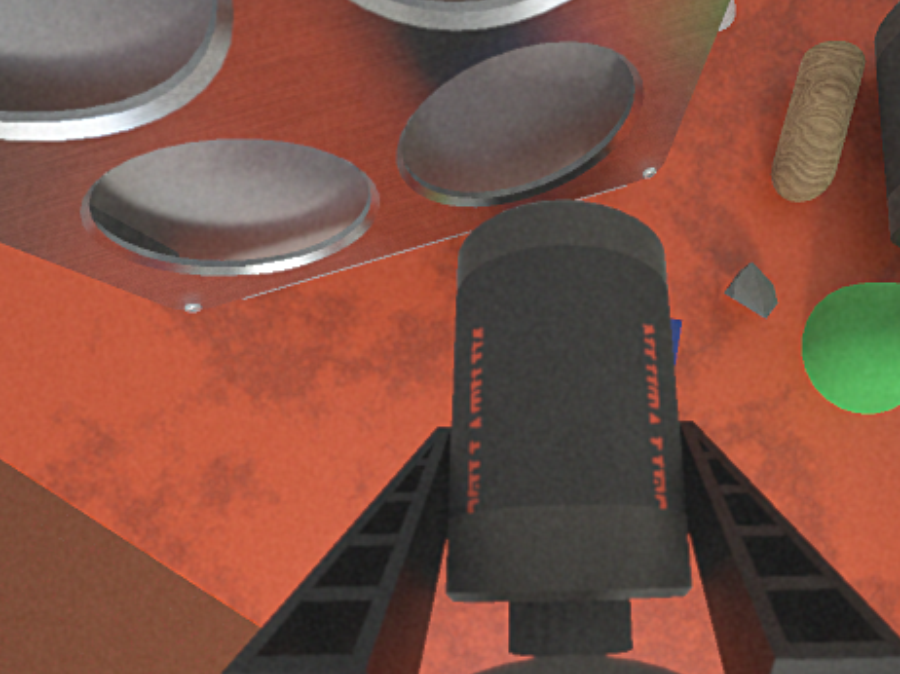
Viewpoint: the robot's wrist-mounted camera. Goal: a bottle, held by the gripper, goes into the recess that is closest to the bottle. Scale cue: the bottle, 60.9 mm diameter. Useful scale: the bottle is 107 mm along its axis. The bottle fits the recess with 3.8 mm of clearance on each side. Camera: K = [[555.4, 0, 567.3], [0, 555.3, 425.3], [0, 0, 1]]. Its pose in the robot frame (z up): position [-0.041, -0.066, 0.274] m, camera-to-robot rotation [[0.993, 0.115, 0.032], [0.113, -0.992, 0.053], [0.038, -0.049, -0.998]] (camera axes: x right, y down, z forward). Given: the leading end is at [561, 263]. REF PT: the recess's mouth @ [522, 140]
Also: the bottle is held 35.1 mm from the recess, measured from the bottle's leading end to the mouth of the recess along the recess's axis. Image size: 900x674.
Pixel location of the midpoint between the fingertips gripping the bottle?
[565, 450]

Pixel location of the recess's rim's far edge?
[539, 191]

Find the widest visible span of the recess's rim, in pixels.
244 px

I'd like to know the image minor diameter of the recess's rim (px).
136 px

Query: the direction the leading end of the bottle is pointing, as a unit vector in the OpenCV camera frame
[-0.02, -0.96, 0.28]

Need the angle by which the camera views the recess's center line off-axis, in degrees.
60.9 deg

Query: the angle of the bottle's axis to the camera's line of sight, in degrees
57.4 deg

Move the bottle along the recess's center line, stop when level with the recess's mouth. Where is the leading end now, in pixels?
[526, 153]

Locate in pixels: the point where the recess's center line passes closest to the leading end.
[559, 255]

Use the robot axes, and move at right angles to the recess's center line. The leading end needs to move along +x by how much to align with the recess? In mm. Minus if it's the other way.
-0.7

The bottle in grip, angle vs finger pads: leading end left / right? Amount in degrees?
0.0 deg

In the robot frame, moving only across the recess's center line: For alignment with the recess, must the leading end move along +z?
yes

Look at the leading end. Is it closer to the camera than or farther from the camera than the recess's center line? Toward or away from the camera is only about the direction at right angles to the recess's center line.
farther

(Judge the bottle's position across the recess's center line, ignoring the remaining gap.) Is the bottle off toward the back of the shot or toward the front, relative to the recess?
Toward the back

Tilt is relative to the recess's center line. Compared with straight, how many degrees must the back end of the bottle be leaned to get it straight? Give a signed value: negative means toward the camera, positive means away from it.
+16.1°

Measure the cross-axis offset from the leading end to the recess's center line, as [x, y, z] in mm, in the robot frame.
[-0.7, -0.3, 7.3]

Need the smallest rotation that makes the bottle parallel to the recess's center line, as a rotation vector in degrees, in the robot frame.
[13, 6, 17]
